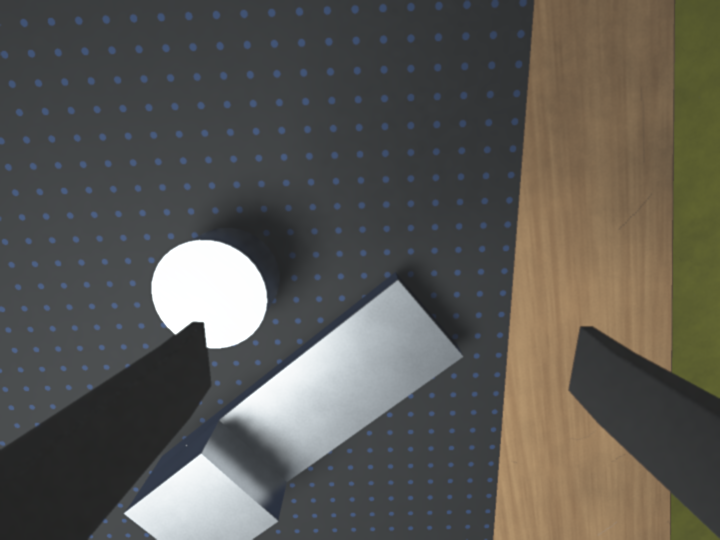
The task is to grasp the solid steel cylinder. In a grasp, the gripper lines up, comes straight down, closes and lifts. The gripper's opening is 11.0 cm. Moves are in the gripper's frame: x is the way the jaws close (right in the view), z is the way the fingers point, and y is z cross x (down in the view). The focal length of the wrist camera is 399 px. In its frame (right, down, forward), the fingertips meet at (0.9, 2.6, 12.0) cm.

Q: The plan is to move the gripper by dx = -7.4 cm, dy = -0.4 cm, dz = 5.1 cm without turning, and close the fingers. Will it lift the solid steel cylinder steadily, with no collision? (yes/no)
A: yes
